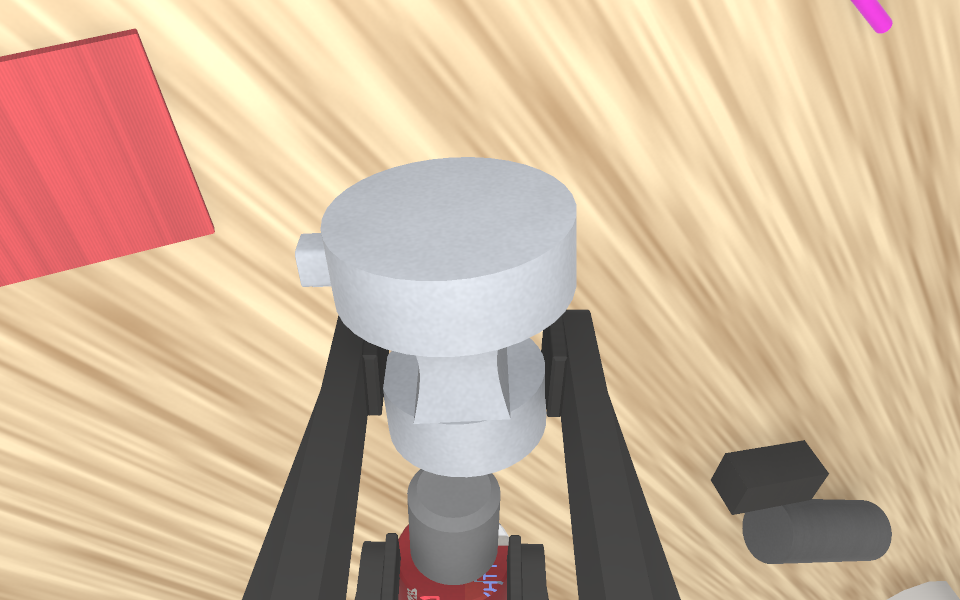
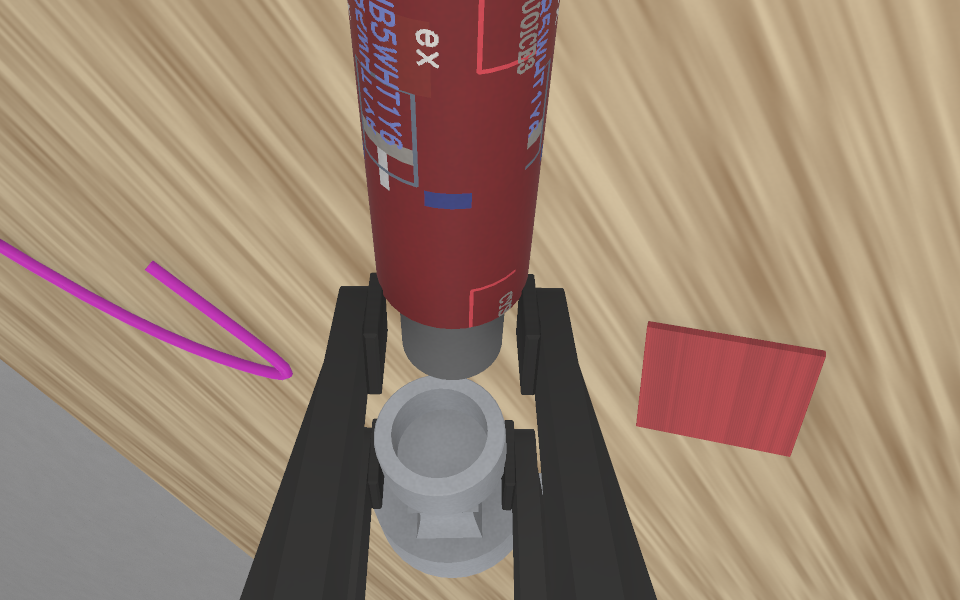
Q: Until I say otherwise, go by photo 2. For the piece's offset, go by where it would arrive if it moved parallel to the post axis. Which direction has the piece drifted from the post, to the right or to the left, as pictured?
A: It has drifted to the left.
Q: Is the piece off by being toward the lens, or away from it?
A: Toward the lens, 5 mm.
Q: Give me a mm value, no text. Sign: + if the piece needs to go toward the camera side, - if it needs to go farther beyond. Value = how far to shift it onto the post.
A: -5
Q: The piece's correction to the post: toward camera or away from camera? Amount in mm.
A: Away from camera, 5 mm.
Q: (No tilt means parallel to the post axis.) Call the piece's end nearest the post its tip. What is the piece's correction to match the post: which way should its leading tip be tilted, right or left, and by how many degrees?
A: Right, 5 degrees
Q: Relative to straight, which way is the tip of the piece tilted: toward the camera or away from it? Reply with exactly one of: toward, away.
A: toward
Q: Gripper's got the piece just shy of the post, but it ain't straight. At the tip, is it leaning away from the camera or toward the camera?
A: Toward
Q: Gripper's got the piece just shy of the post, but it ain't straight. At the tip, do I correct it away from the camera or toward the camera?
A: Away
